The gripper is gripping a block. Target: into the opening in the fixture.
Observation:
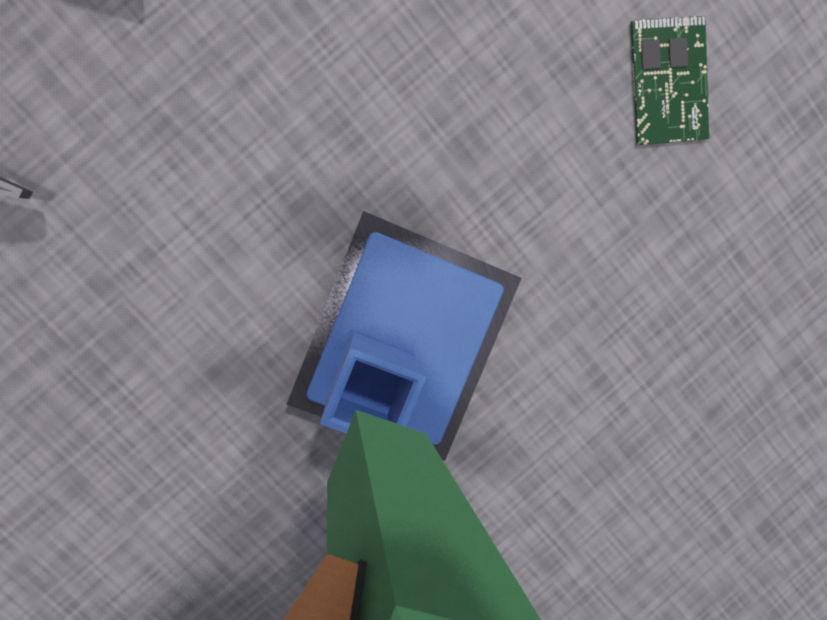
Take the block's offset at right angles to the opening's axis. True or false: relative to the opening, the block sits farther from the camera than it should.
True
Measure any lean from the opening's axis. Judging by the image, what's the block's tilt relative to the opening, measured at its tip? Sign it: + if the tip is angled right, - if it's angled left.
-5°
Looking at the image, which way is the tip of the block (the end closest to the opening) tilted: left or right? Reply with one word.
left
